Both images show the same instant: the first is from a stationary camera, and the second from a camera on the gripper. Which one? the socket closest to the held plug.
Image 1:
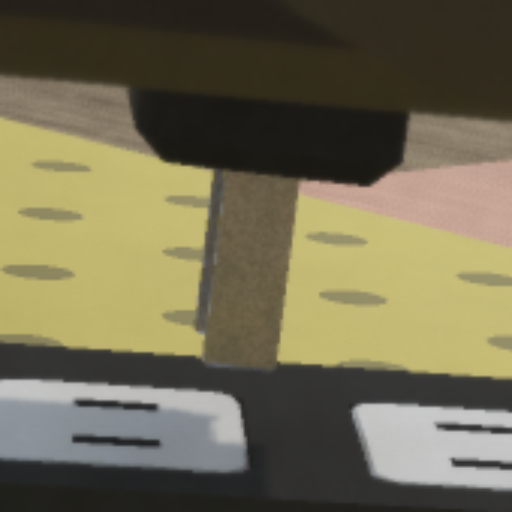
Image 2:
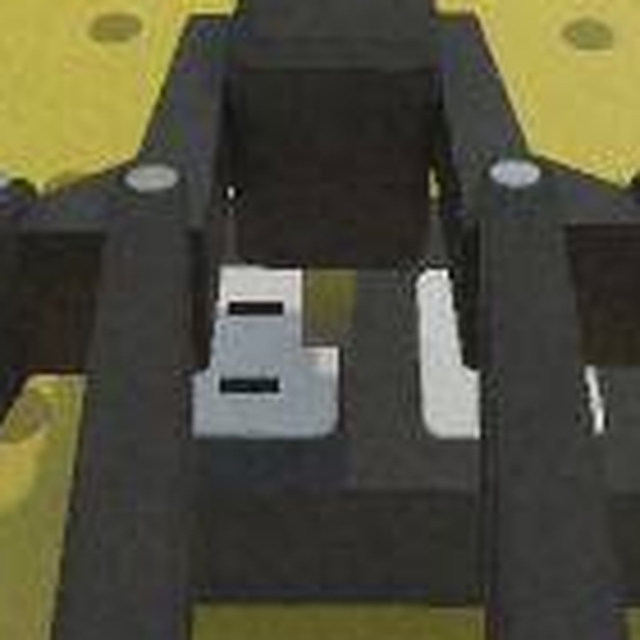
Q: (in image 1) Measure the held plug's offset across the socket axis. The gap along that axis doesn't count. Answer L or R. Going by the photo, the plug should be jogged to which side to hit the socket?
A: L
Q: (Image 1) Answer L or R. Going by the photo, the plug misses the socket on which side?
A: R
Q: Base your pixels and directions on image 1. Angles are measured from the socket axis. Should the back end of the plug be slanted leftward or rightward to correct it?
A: It should be slanted leftward.
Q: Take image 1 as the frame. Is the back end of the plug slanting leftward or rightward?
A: It slants rightward.
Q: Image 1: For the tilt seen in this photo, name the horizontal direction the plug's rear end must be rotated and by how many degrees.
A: Left, 1.9°
